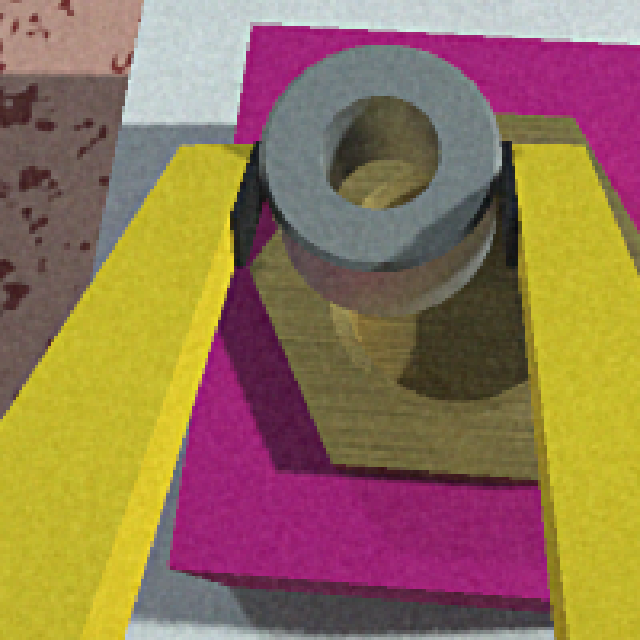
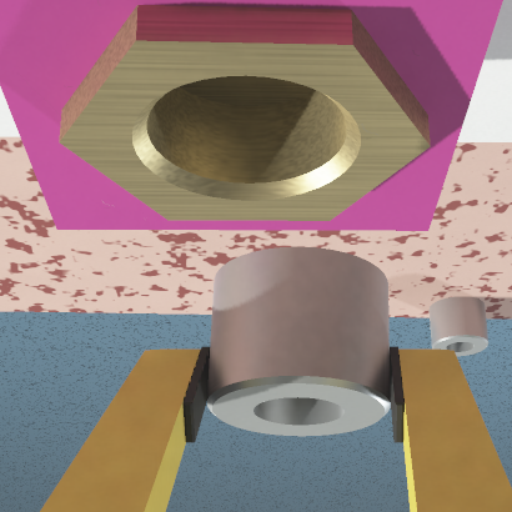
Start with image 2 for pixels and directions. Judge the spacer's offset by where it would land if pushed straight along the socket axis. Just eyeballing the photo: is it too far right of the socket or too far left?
It's too far right.
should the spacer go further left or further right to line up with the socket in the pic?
further left
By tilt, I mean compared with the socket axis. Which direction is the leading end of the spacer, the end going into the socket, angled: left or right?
right
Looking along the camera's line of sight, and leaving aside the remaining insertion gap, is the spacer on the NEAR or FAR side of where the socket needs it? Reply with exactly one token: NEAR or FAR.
FAR
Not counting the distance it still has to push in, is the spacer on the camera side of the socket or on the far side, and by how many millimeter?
On the far side, 2 mm.
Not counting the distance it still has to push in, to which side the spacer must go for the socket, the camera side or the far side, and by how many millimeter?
To the camera side, 2 mm.
